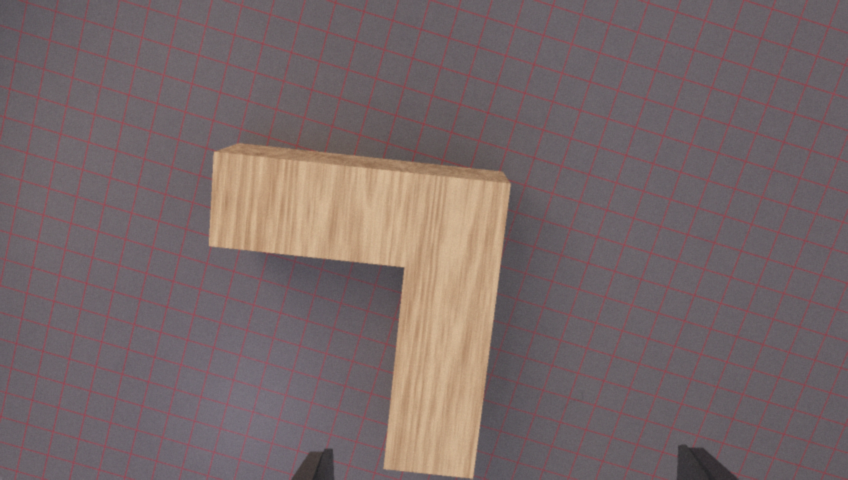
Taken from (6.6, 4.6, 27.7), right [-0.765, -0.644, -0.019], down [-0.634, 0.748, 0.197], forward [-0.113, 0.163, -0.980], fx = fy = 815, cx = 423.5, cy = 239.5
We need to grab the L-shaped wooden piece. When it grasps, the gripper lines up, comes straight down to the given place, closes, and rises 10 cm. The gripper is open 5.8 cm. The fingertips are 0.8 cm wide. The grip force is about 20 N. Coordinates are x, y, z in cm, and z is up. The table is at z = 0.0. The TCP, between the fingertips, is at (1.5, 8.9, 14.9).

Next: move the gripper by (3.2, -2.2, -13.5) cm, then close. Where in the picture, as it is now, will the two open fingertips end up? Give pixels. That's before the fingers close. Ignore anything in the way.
(352, 164) and (531, 160)

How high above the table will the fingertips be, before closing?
1.4 cm

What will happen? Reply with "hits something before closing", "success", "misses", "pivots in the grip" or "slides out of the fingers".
hits something before closing

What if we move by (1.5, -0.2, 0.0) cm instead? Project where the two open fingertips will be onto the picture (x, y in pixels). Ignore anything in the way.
(269, 407) and (616, 404)

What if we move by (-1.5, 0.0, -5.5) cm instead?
(411, 396) and (655, 393)

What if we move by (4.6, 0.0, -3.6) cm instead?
(182, 252) and (462, 248)
